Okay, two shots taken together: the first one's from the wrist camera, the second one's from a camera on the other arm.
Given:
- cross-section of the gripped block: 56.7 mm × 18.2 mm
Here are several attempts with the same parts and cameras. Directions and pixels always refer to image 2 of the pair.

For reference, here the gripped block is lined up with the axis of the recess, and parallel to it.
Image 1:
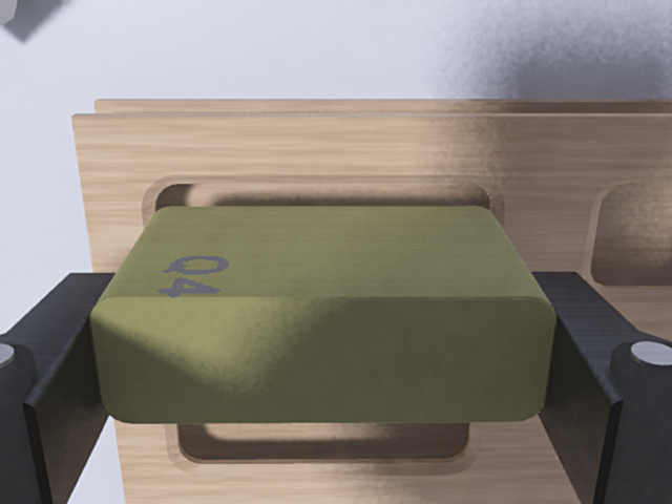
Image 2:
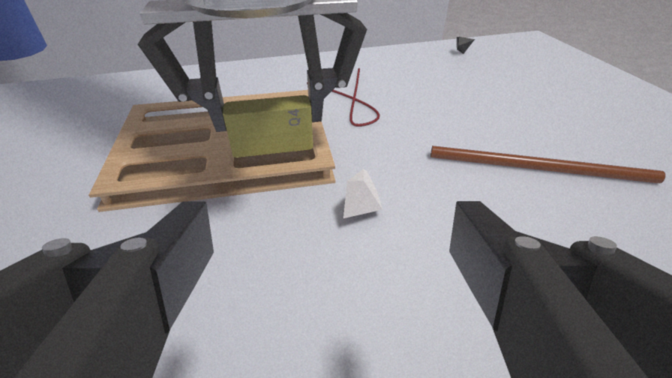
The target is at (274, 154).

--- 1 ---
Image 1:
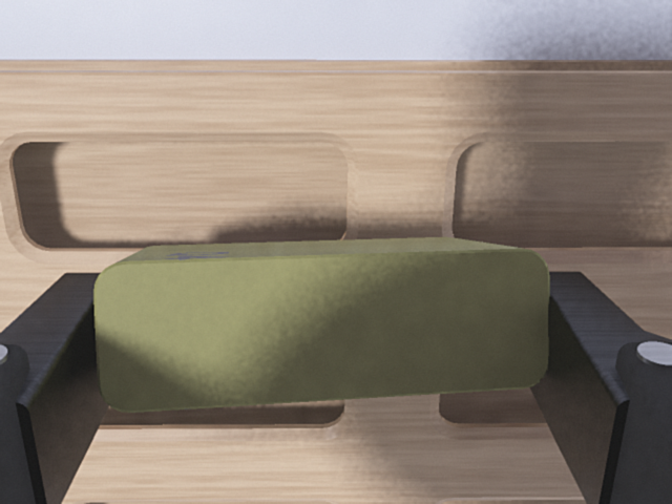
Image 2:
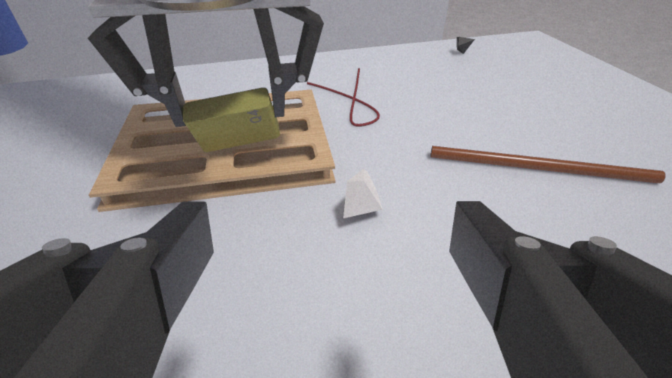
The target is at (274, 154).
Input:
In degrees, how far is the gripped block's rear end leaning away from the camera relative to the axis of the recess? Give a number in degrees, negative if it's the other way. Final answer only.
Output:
-19
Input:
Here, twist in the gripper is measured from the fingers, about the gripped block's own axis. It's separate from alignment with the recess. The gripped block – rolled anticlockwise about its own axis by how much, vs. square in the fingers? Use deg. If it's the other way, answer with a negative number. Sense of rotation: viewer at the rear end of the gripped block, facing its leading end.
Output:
1
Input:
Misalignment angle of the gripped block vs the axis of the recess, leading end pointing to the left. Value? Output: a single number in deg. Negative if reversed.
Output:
-9
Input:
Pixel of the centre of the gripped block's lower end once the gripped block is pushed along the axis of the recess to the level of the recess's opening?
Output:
(243, 147)

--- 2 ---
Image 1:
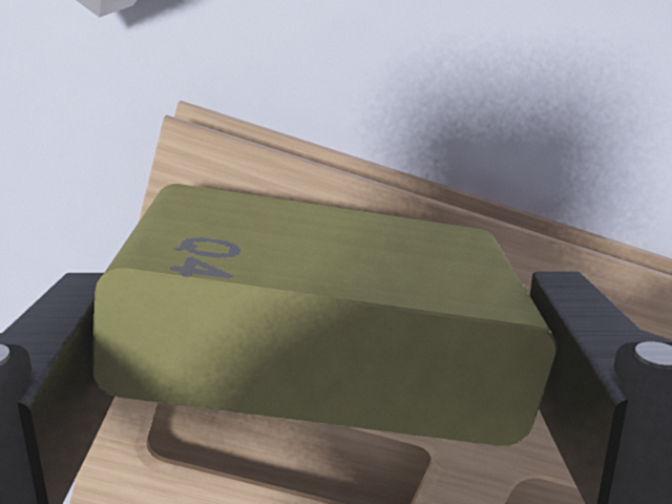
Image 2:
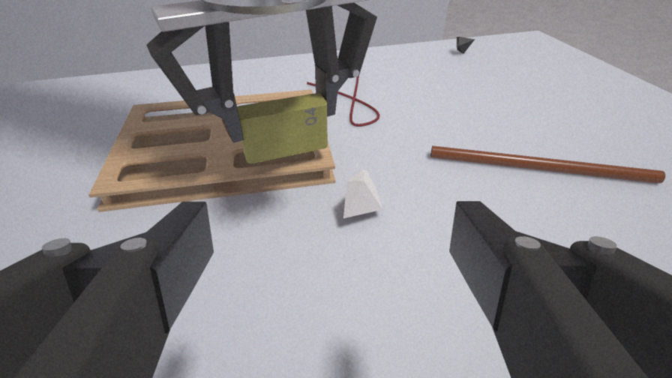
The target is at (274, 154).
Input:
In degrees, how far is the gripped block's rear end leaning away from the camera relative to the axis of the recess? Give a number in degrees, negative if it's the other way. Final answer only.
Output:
0
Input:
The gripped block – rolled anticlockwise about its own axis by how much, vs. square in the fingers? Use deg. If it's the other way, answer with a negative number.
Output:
-9
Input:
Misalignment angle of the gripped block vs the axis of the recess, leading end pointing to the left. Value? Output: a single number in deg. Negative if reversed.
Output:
0
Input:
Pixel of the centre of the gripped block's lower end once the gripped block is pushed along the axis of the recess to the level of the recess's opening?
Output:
(287, 161)

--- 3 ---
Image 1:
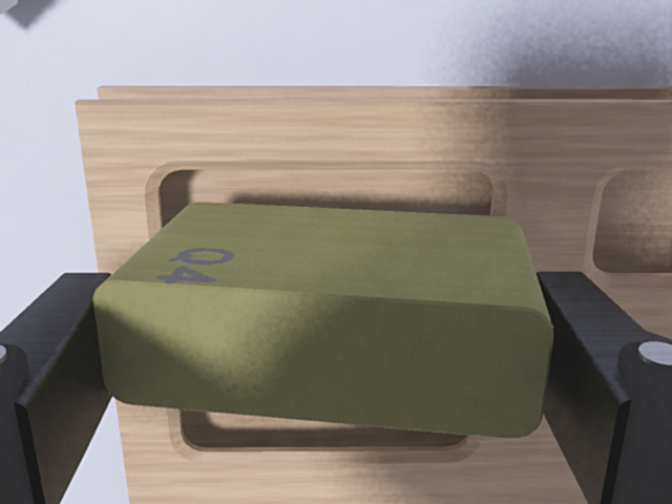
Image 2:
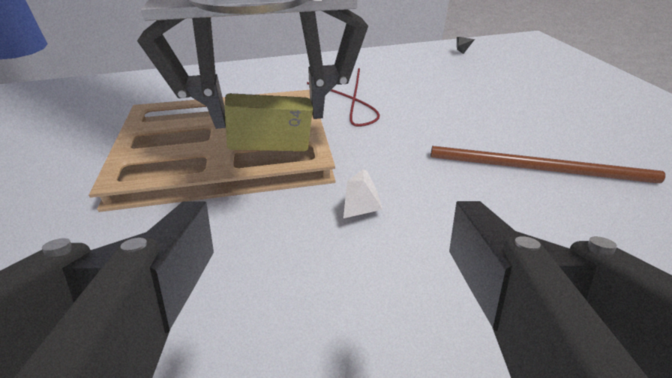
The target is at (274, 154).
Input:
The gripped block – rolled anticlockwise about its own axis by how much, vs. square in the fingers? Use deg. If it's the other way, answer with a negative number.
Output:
0
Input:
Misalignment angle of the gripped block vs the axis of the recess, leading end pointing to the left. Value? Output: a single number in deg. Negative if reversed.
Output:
9
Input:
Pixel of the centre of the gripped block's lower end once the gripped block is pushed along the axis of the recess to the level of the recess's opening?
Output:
(269, 152)

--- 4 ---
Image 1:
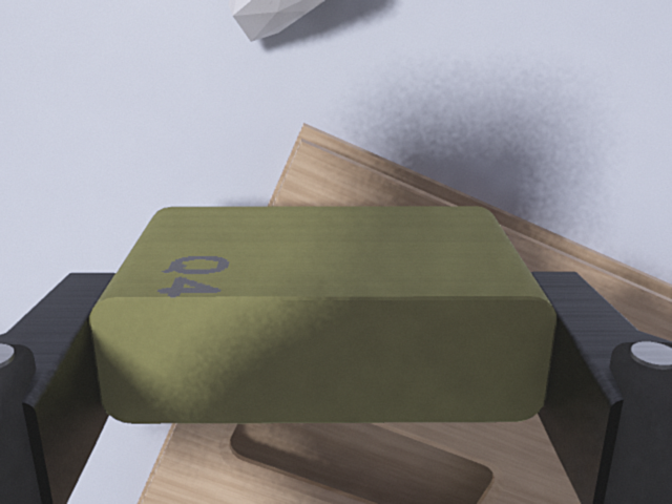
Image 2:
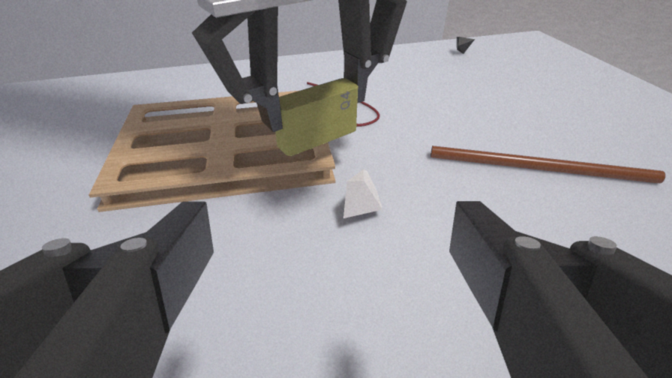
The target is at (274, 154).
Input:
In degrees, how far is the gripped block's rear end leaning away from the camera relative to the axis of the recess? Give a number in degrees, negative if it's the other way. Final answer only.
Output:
0
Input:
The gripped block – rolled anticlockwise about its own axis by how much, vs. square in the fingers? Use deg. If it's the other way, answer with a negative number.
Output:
0
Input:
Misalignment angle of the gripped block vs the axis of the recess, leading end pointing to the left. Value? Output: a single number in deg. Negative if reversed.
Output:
0
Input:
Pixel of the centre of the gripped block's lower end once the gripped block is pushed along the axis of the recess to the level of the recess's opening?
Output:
(318, 157)

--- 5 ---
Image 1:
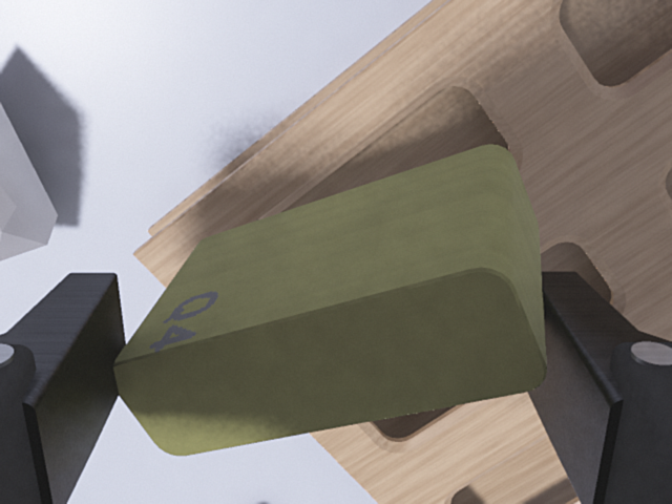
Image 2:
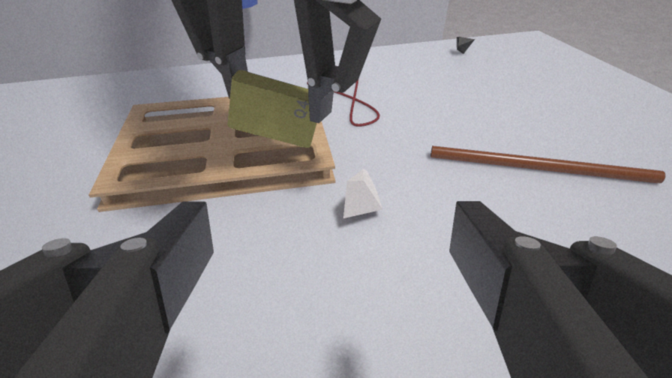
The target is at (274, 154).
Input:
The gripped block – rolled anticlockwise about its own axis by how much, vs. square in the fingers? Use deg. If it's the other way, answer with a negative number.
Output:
26
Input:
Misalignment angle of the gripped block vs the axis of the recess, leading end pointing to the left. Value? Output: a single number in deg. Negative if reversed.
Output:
16
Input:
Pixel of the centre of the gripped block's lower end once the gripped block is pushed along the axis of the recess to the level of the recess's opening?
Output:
(274, 157)
